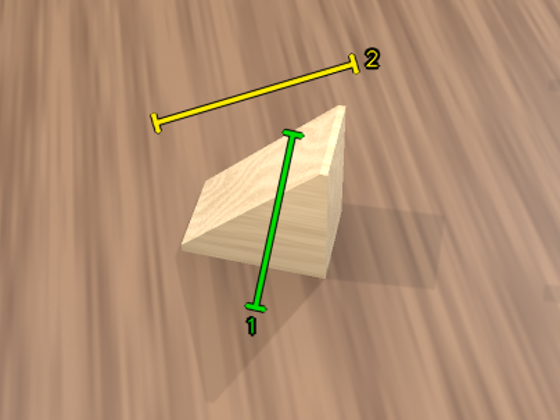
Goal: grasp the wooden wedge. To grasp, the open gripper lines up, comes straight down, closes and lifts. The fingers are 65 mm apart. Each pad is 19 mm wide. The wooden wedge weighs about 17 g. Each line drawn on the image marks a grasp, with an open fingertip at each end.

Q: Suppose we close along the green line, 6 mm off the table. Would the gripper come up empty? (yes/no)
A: no
